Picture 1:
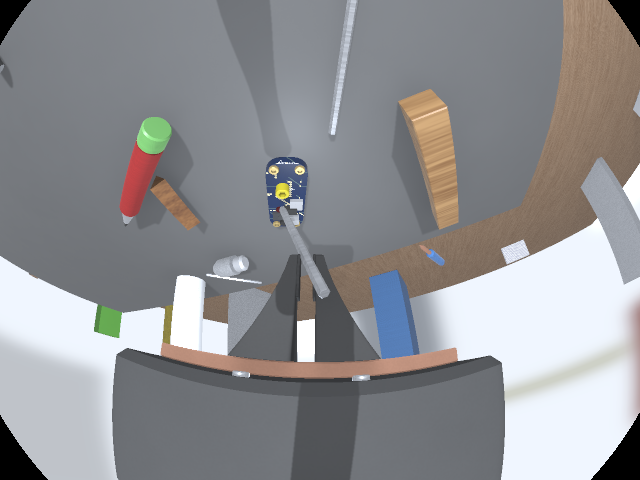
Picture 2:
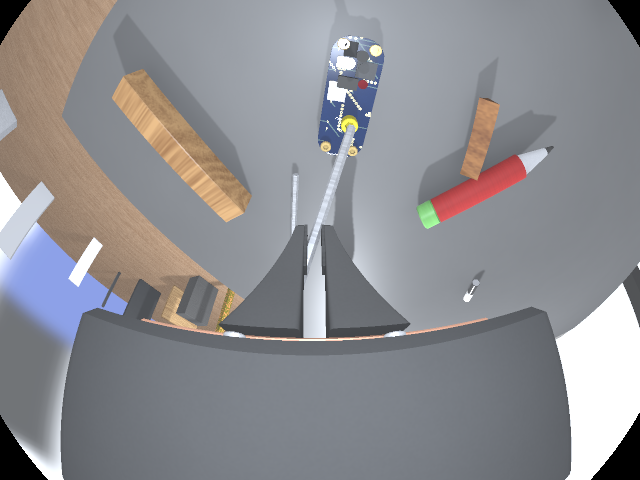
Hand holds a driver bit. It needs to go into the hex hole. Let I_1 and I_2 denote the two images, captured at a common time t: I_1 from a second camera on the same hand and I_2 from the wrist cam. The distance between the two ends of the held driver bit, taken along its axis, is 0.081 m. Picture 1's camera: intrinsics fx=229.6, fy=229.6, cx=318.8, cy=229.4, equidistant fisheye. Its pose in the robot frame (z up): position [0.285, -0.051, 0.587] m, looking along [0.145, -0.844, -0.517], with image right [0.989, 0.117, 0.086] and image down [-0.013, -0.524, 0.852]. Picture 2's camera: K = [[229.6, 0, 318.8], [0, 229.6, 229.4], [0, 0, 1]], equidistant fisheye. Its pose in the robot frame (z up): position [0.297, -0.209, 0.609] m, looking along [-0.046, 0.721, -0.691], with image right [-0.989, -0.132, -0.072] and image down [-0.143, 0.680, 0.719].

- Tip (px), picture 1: (282, 209)
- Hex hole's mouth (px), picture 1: (282, 194)
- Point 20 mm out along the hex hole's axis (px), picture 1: (282, 220)
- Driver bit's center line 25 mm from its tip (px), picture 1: (290, 225)
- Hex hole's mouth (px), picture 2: (349, 126)
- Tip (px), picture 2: (351, 127)
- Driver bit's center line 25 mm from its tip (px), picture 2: (337, 167)
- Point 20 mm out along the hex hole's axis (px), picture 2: (351, 141)
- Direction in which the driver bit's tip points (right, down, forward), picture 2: [0.31, -0.93, 0.21]
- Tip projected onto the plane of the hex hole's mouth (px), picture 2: (350, 121)
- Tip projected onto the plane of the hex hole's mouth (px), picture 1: (282, 197)
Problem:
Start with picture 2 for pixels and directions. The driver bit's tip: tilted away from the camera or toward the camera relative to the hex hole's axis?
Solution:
Toward
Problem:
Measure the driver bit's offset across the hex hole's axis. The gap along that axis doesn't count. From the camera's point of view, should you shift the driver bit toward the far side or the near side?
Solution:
The far side
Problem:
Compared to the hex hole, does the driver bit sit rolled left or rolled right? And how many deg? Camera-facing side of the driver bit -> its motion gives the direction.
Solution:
Hard to tell from this view: probably between 30 deg left and 1 deg right. I'd look again from closer, or from another side.
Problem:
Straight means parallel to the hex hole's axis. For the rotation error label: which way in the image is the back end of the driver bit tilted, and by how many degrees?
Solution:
Left, 20°
